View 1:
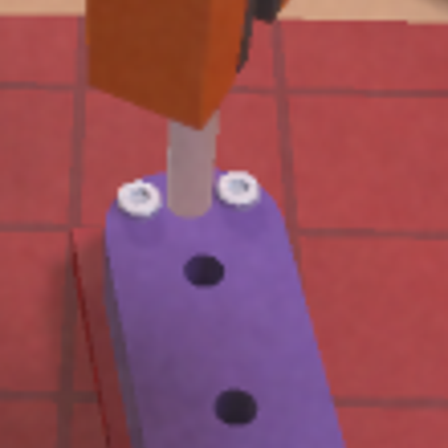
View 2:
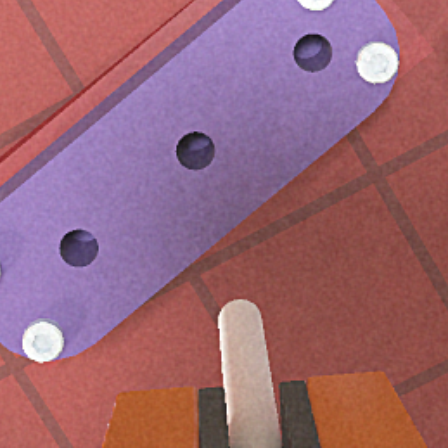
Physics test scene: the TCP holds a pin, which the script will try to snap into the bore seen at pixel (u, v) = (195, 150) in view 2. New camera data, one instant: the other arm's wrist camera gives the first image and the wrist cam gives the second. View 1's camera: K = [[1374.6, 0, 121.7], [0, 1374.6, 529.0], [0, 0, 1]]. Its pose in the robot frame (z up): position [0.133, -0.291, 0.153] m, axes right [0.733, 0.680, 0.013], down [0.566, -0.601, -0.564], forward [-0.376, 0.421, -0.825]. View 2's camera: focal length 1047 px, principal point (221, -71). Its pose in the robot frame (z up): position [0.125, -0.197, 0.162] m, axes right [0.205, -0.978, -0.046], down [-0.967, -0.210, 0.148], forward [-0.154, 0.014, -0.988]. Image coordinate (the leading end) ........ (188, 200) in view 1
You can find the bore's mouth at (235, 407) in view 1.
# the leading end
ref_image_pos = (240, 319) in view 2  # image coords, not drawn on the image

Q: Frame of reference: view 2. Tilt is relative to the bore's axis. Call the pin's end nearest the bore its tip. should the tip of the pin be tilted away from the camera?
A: yes
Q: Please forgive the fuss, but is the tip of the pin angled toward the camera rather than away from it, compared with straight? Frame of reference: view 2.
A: Yes
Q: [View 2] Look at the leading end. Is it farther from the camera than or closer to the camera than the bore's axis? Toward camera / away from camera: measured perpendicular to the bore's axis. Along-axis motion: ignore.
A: farther
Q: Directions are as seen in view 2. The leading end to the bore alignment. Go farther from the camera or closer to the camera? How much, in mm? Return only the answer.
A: closer, 8 mm
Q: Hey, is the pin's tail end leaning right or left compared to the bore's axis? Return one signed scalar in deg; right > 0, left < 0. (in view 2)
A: 0
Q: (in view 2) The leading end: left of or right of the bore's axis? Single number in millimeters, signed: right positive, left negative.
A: 4
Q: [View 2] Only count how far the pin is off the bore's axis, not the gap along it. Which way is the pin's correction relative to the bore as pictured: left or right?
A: Left
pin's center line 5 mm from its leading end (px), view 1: (190, 166)
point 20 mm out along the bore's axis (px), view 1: (253, 311)
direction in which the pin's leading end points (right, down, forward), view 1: [0.00, 0.49, 0.87]
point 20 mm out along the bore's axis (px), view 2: (197, 197)
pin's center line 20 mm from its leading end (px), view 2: (253, 427)
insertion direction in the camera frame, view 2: [-0.04, -0.08, 1.00]
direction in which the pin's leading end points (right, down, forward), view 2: [-0.04, -0.11, 0.99]
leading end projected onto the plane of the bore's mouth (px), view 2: (225, 201)
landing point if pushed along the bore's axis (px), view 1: (167, 404)
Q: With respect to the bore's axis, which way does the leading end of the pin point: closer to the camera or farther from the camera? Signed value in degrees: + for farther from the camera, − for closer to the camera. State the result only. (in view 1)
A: -1
